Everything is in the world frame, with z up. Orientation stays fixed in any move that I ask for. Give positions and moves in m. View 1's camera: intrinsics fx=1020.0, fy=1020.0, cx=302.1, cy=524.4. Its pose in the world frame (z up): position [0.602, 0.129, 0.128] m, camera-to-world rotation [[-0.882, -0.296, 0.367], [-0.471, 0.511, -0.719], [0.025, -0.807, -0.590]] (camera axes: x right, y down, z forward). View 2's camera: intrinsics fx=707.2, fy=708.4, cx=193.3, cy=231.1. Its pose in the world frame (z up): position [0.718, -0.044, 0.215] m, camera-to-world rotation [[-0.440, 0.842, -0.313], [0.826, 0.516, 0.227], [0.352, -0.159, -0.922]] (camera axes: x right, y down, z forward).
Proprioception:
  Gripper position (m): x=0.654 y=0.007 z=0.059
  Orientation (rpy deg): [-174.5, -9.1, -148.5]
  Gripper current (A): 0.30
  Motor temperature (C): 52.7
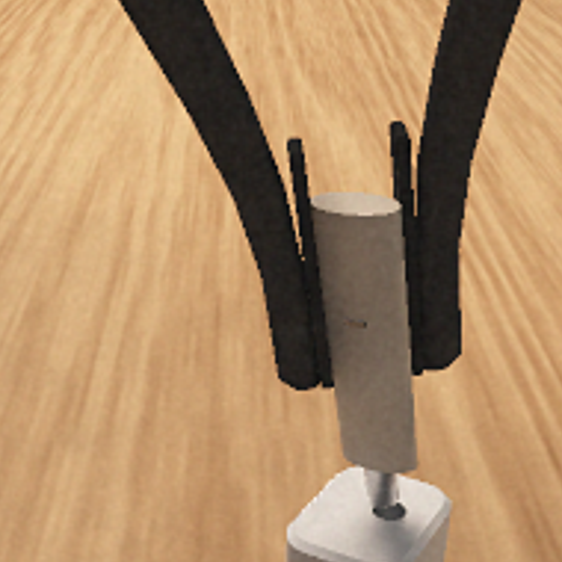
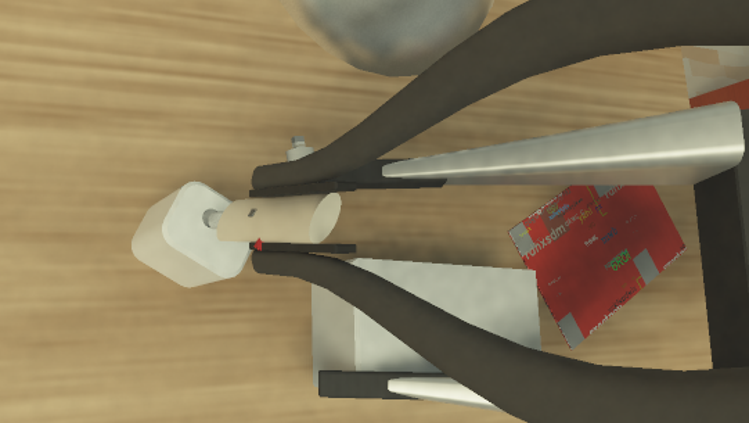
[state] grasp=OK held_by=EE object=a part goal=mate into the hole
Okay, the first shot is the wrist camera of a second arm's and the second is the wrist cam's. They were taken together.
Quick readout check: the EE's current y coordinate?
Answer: 0.007 m
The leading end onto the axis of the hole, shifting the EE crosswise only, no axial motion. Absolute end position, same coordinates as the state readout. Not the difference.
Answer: x=0.653 y=0.006 z=0.059
